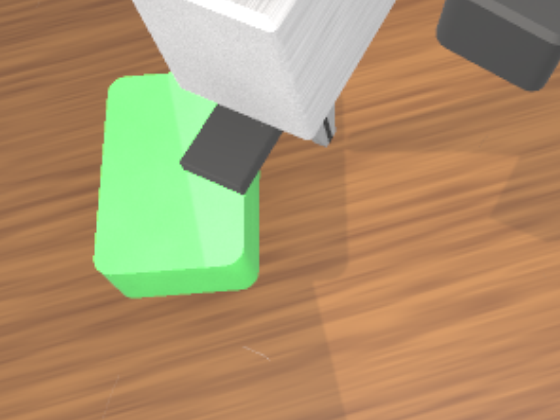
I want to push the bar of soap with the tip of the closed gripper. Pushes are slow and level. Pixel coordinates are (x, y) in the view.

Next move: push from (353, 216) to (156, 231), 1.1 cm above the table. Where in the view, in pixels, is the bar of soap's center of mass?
(182, 181)

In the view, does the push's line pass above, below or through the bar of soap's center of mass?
Below it

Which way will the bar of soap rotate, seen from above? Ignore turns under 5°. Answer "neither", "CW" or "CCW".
CW
